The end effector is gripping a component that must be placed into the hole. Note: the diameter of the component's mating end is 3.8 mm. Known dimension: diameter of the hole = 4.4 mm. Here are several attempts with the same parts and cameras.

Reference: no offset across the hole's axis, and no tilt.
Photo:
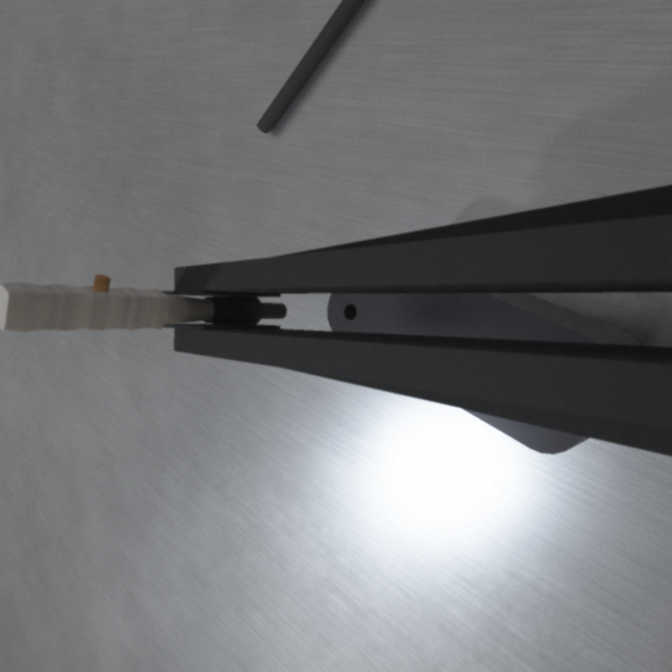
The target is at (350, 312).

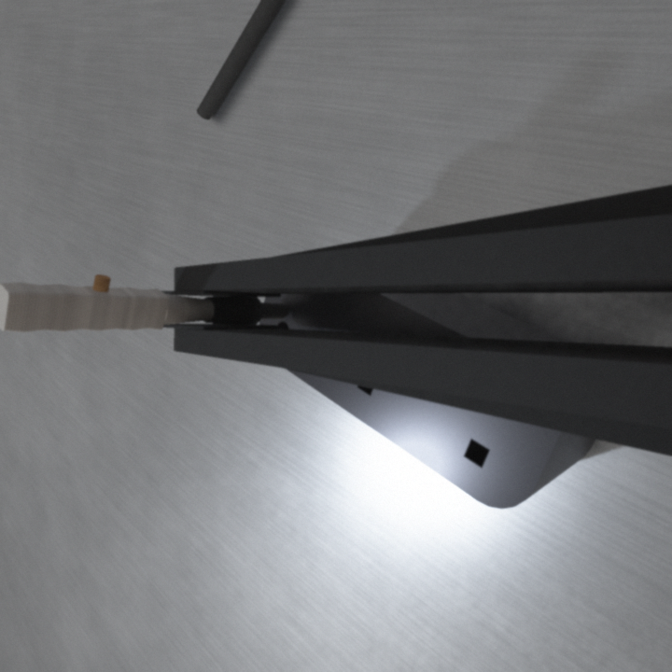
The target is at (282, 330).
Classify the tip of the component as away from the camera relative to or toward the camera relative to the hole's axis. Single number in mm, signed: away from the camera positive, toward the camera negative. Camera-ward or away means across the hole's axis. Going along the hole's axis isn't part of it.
-0.4

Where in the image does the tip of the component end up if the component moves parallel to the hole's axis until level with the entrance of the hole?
(282, 311)

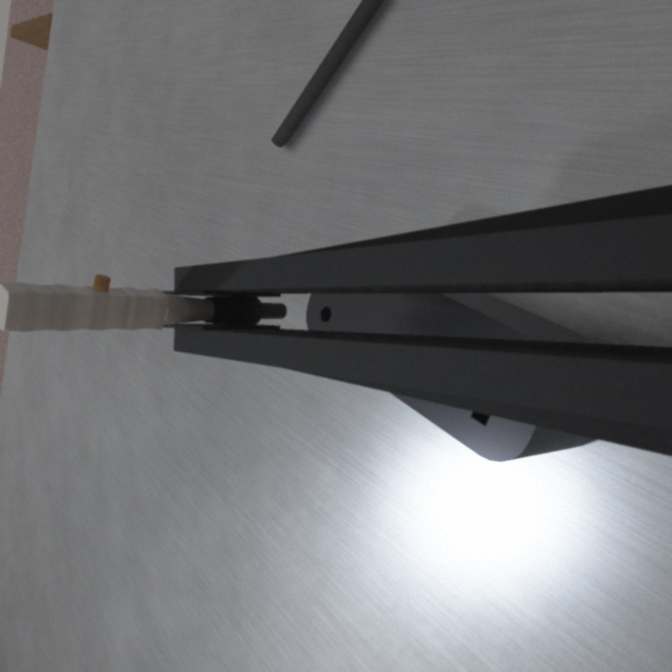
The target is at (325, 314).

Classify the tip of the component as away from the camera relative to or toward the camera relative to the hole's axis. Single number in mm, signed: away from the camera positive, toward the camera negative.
-8.1

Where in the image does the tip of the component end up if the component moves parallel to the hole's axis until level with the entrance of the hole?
(345, 317)

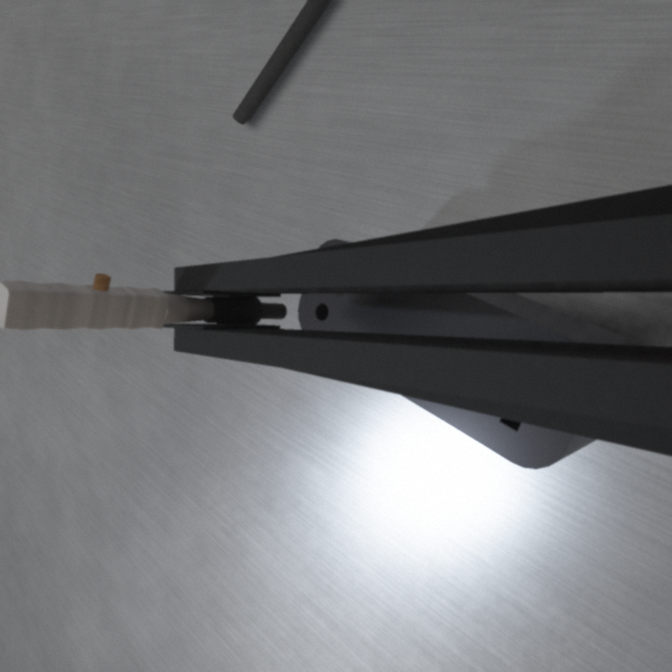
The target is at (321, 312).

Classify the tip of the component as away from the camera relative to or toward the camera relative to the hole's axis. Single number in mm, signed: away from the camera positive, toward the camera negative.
+1.4

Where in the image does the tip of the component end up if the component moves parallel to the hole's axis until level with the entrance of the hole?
(317, 312)

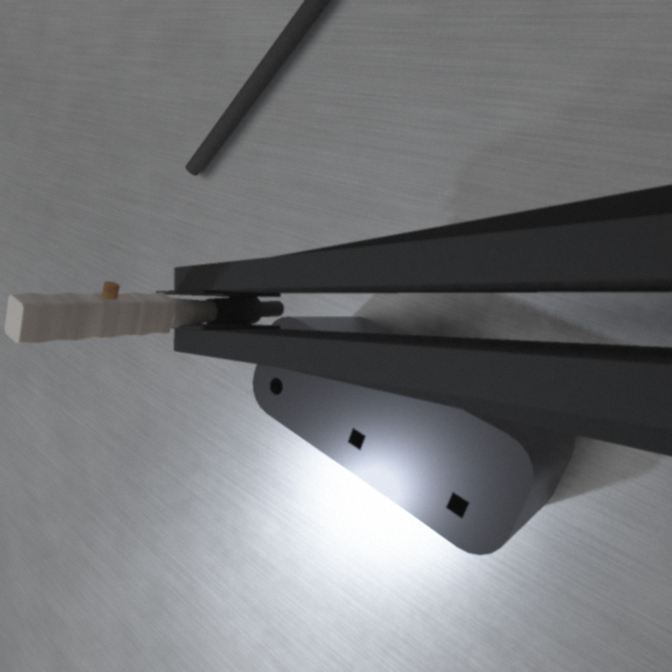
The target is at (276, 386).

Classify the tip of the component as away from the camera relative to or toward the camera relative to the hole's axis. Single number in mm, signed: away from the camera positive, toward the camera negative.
-8.6

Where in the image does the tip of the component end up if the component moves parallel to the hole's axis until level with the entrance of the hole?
(296, 308)

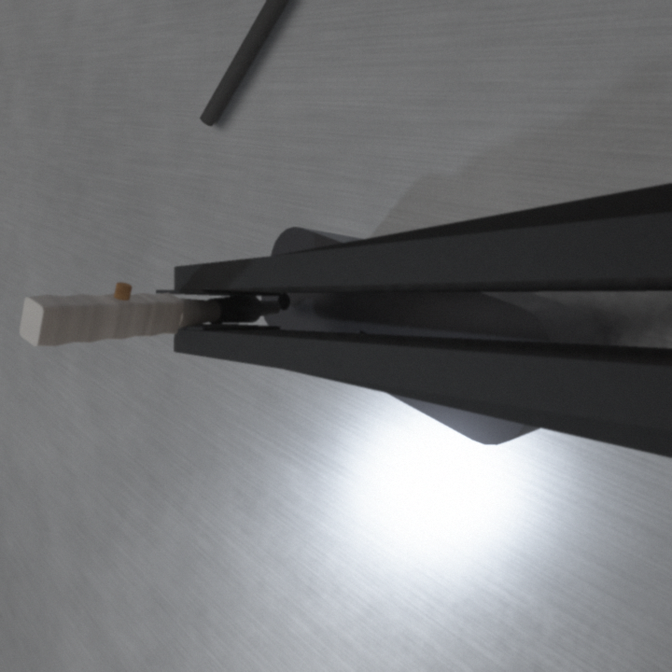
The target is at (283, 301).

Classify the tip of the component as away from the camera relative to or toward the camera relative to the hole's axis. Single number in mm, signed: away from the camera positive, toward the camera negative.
-1.2

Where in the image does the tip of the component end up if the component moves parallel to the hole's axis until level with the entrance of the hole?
(286, 307)
